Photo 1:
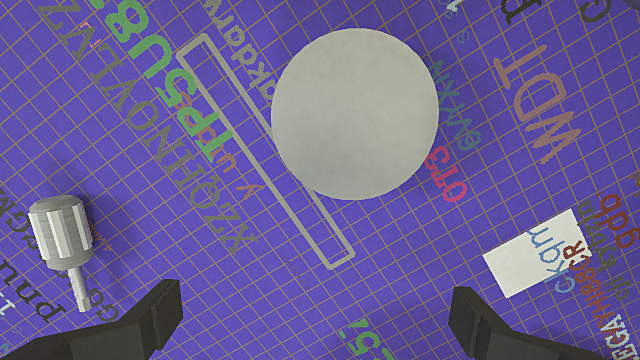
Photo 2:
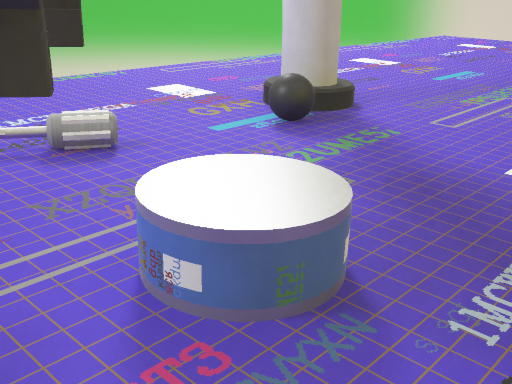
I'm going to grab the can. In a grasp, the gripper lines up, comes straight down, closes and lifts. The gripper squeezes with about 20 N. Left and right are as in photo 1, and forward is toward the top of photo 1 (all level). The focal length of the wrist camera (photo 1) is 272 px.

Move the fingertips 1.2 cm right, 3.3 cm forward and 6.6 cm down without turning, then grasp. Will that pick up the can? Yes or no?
No

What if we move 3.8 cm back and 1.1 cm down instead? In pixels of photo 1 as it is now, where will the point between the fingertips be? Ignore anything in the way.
(316, 354)

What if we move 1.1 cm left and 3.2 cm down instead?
(296, 260)
